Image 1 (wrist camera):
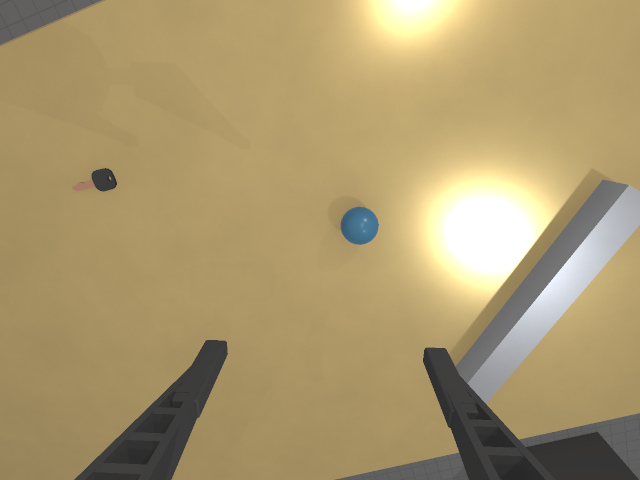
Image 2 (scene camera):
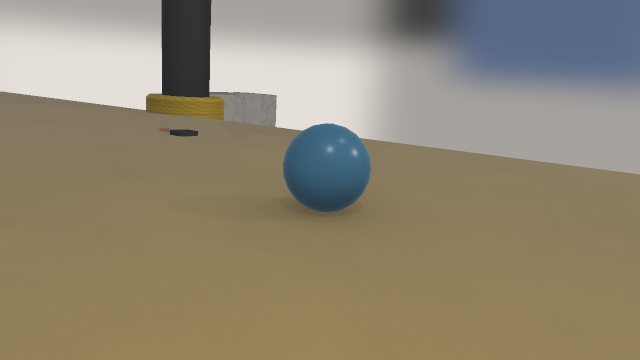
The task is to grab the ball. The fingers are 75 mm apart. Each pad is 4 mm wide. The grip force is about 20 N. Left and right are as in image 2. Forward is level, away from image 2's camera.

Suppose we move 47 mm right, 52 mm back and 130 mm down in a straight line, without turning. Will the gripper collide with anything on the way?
No.
